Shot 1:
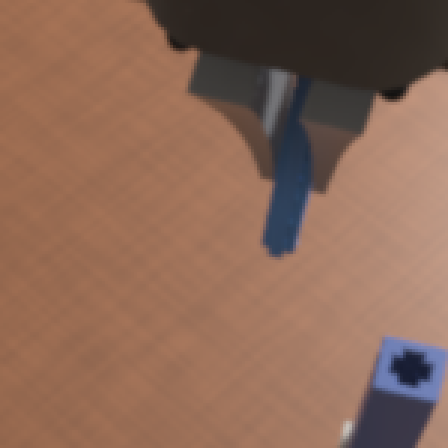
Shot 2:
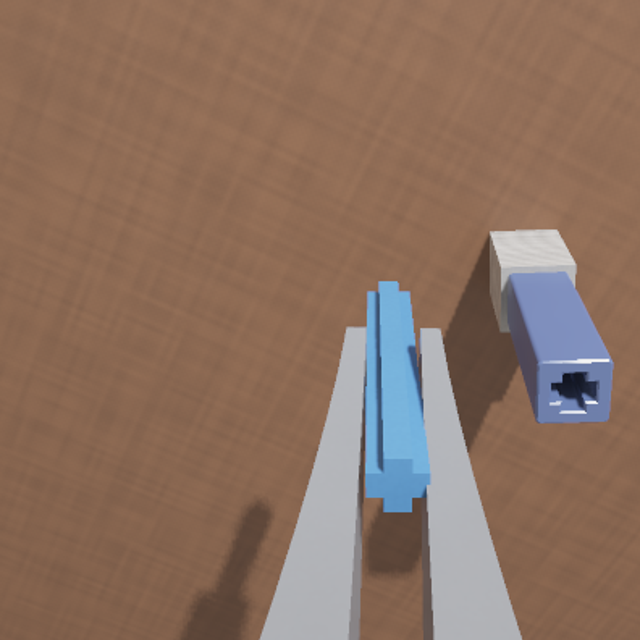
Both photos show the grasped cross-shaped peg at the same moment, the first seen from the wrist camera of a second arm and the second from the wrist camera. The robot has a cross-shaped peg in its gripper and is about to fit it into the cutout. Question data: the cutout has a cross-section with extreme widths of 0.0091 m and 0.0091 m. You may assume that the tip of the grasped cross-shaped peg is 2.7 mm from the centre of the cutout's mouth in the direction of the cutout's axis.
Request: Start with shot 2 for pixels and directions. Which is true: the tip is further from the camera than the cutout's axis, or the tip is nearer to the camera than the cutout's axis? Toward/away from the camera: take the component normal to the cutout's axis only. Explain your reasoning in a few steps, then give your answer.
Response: Shot 2: tip at (388, 300), cutout at (574, 393)
Shot 1: tip at (278, 244), cutout at (411, 368)
Let g be the gap along the axis, d the offset away from shot 2's camera, and s the offset to the right in shot 2
s ≈ -31.6 mm
In shot 2 it looks -26.7 mm out along the axis: 0.58 g + 0.8 d + 0.14 s = -26.7
In shot 1 it looks 16.7 mm out along the axis: 0.59 g - 0.77 d + 0.25 s = 16.7
Solving: g = 2.8 mm, d = -29.8 mm
Answer: nearer
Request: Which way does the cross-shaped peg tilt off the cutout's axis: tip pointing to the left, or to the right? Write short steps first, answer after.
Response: Tip at (388, 300)
50 mm back along its center line: (396, 466)
If it were straight, that would be at (384, 476)
The difference has a component of 14.3 px to the right
At about 7.71 px/mm, that's 14.3 / 7.71 = 1.9 mm
Its back end leans asin(1.9 / 50) = 2° that way, so its tip points to the left
Answer: left
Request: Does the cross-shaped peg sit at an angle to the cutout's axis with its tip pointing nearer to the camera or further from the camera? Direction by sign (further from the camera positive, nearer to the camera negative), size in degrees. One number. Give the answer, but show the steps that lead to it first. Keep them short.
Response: If it were straight, the cross-shaped peg would be seen about 27° from end-on
It's seen about 25° from end-on
Its back end leans 27 - 25 = 2° nearer to the camera, so its tip points further from the camera
Answer: 2
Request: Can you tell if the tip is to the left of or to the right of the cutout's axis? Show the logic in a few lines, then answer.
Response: Tip at (388, 300), cutout at (574, 393)
Gap along the axis ≈ 2.7 mm
Pushed straight in, it lands at (388, 294)
Its miss has a component of 160.7 px to the left
Scale that way ≈ 5.09 px/mm
Offset = 160.7 / 5.09 = 31.6 mm
Answer: left
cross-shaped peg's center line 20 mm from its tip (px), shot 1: (292, 182)
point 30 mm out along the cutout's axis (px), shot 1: (445, 284)
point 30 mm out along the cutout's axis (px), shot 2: (614, 495)
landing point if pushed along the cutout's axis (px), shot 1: (277, 252)
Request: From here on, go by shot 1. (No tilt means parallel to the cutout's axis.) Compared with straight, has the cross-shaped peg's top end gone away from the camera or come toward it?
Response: Away
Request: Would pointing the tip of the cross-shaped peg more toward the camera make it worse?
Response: Yes
